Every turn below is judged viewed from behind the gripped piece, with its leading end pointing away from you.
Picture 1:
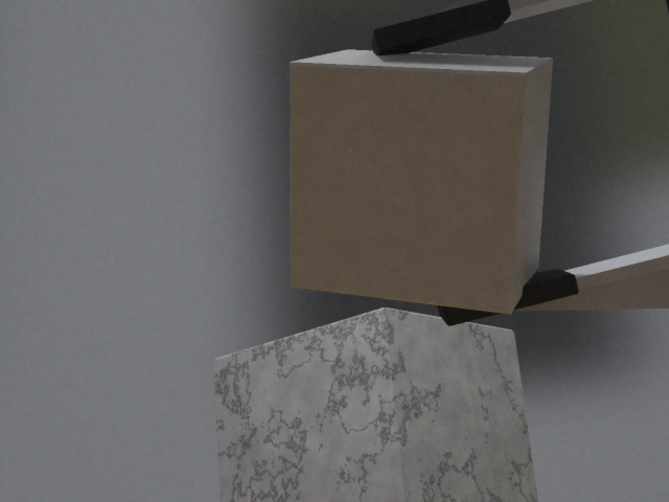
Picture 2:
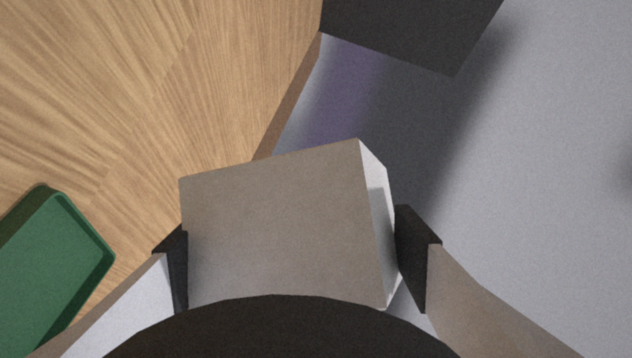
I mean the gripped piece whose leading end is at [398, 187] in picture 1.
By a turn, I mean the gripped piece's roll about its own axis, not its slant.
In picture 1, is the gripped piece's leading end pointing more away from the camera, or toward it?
toward
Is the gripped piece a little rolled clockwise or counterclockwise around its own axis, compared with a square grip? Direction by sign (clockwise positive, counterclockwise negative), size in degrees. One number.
-19
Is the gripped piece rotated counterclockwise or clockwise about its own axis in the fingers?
counterclockwise
